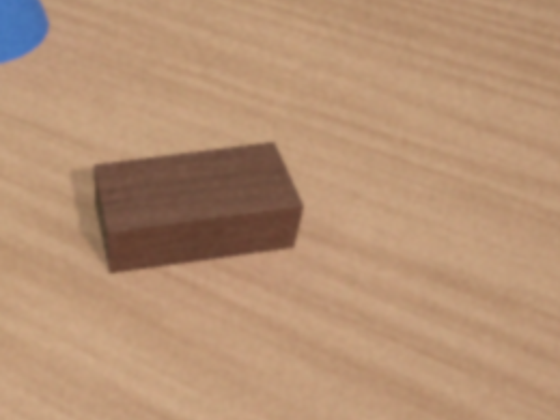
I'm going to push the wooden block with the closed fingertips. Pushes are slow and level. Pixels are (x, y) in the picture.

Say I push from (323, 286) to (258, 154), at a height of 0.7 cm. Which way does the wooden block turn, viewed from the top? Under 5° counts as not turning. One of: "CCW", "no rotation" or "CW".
CCW

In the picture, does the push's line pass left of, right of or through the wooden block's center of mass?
Right of it

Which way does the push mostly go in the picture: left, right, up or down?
up
